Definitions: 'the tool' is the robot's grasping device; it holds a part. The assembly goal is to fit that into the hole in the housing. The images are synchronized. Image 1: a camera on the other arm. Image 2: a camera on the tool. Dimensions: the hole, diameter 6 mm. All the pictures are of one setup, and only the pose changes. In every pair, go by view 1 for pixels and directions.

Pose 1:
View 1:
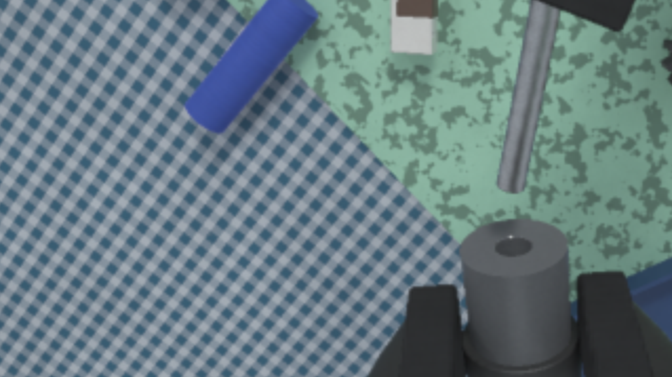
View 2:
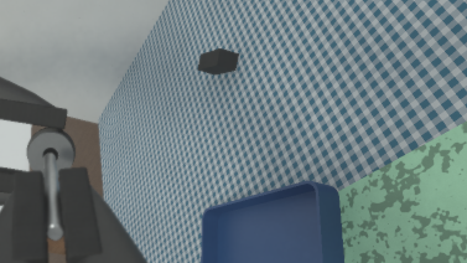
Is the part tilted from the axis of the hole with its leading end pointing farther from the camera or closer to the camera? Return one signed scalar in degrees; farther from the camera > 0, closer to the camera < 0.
-5

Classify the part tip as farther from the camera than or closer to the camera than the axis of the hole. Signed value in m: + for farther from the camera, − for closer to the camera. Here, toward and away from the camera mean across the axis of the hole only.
-0.0002

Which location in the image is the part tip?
(509, 188)

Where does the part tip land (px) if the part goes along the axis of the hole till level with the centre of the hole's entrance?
(514, 246)

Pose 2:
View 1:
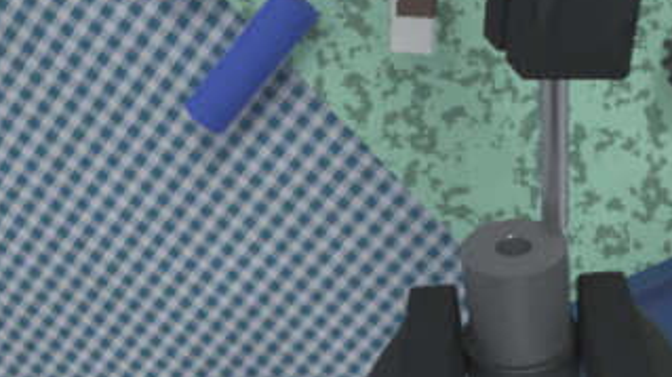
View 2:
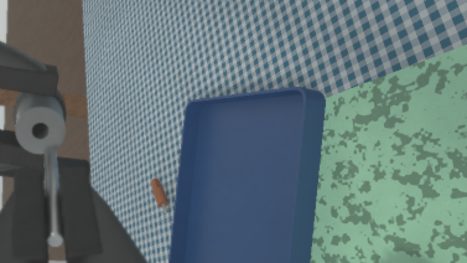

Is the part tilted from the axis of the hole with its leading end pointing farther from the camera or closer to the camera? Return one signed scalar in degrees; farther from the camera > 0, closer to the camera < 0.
0

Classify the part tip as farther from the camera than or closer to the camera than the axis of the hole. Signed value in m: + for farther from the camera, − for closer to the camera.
0.0048

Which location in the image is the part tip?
(555, 226)

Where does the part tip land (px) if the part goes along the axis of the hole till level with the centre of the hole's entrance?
(555, 228)

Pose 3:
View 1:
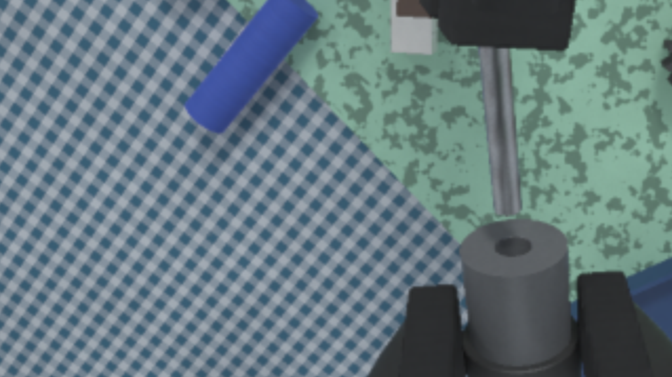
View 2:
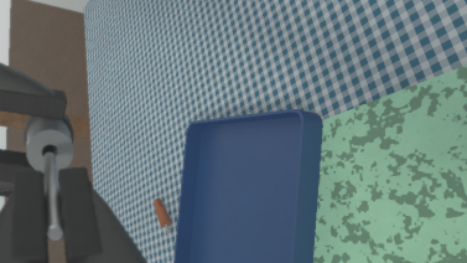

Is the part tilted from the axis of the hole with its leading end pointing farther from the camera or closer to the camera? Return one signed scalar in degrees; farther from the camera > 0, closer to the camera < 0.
0

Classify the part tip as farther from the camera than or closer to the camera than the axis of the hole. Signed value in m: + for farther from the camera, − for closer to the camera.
-0.0004

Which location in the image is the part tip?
(508, 210)

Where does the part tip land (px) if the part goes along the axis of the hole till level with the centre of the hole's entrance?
(511, 247)
